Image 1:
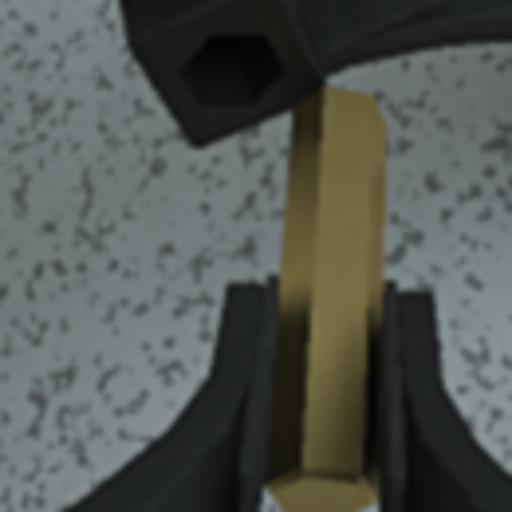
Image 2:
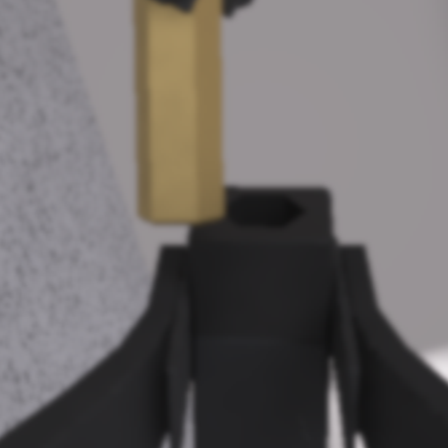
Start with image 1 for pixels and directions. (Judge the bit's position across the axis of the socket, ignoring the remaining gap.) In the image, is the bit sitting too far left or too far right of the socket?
Right

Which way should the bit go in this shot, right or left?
It should go left.

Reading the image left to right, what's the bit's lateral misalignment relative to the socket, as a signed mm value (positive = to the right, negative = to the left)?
+9 mm

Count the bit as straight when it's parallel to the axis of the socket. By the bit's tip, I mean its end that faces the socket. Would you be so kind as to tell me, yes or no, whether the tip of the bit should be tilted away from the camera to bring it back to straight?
Yes

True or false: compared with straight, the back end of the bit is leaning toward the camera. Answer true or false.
false

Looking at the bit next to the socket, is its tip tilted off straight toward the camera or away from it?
Its tip is tilted off toward the camera.

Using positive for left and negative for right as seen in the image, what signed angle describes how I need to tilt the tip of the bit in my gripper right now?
16°

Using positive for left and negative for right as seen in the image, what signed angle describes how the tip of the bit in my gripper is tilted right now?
-16°

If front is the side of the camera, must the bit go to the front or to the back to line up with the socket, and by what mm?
To the front, 8 mm.
